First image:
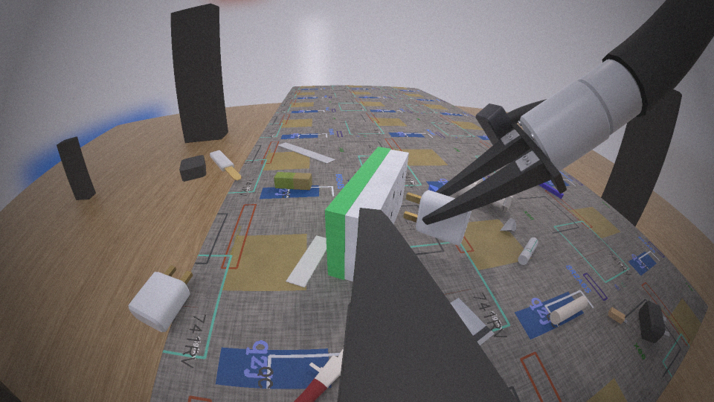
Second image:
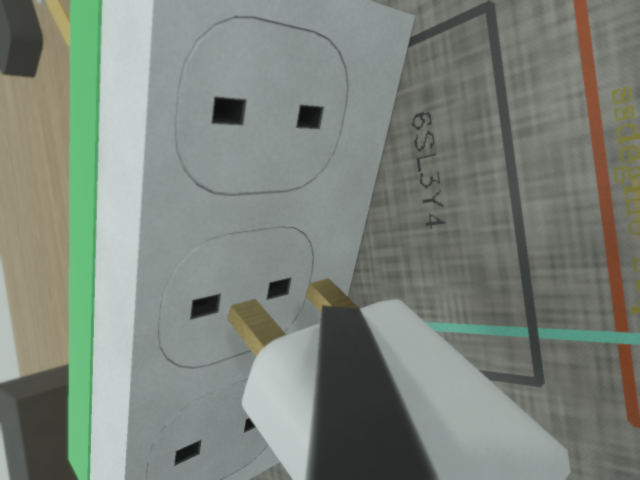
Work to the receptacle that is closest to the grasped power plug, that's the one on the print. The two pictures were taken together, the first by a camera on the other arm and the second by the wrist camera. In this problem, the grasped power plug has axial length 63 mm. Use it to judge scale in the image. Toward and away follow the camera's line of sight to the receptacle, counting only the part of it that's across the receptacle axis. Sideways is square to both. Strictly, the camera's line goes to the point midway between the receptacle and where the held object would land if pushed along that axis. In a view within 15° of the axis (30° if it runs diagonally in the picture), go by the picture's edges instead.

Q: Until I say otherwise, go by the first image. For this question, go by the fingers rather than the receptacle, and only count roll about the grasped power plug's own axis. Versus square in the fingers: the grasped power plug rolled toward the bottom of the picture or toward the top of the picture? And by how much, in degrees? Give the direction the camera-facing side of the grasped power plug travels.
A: 0 deg

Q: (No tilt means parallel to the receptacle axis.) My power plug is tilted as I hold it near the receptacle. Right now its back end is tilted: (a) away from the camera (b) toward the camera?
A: b

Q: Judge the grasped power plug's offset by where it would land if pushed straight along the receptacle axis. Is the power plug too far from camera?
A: Yes

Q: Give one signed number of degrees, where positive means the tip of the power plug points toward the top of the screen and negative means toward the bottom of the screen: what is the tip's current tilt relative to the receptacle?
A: 6
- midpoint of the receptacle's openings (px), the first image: [392, 205]
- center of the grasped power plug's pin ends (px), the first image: [405, 205]
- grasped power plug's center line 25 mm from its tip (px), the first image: [429, 213]
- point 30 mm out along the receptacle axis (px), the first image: [423, 211]
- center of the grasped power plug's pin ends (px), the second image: [280, 295]
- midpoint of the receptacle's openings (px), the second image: [244, 296]
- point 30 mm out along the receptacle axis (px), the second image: [326, 363]
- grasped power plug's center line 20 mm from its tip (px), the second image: [335, 356]
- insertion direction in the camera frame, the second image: [-0.67, -0.39, 0.63]
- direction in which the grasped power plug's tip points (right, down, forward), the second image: [-0.61, -0.57, 0.55]
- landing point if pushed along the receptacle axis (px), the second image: [251, 274]
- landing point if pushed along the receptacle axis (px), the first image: [394, 202]

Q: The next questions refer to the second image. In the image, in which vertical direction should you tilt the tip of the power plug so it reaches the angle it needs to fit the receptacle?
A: Down

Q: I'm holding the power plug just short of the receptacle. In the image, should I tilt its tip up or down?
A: Down
